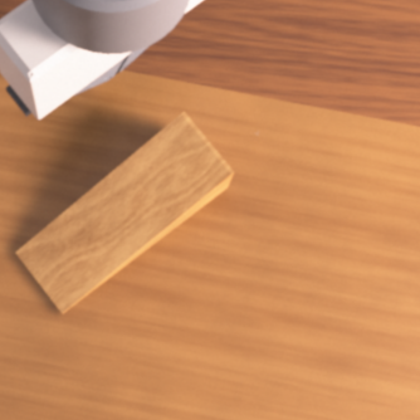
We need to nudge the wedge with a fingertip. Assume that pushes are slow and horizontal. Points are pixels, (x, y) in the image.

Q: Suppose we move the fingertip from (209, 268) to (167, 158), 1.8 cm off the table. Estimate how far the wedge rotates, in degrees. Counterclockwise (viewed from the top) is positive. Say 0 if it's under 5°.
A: 30
